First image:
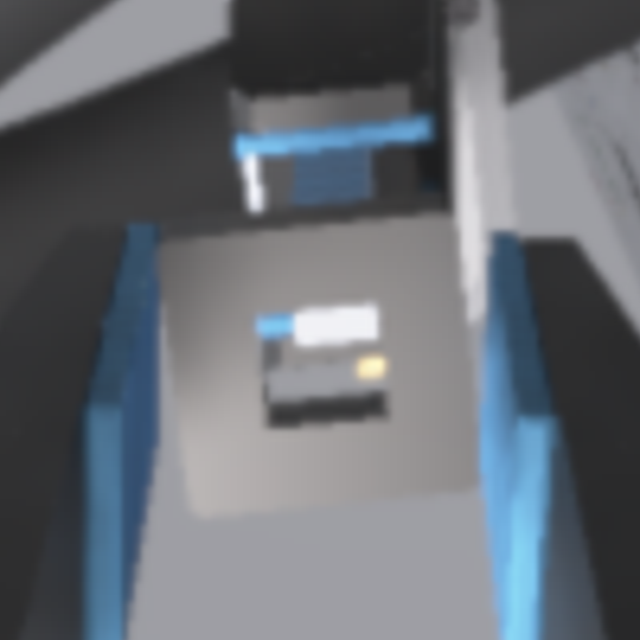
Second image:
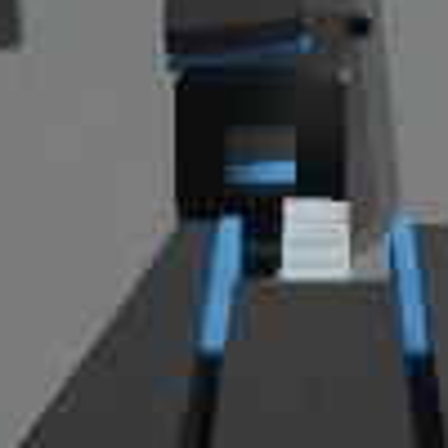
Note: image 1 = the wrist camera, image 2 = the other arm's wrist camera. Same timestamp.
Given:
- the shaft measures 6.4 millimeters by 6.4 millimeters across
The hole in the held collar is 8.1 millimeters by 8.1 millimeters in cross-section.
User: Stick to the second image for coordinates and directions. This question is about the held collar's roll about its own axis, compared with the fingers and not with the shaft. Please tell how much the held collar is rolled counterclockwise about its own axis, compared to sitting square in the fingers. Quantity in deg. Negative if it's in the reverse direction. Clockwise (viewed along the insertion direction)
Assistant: 7
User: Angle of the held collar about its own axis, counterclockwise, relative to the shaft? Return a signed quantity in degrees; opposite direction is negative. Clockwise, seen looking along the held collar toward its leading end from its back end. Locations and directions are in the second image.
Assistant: 0
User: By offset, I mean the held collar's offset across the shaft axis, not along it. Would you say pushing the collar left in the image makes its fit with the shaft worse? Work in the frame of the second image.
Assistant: Yes
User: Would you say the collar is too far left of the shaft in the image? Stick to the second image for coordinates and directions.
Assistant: Yes
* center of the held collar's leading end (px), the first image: [322, 340]
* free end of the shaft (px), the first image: [333, 303]
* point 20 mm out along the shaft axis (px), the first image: [331, 410]
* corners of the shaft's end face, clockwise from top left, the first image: [287, 268], [370, 260], [379, 337], [296, 345]
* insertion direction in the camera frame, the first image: [-0.02, -0.30, 0.95]
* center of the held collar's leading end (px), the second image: [261, 161]
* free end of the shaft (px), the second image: [316, 229]
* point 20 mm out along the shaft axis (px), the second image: [316, 168]
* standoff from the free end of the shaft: 22.9 mm
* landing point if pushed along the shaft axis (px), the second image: [253, 230]
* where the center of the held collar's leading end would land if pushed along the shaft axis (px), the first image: [325, 224]
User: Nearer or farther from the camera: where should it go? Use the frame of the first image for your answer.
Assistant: farther
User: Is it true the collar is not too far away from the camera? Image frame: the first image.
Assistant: Yes
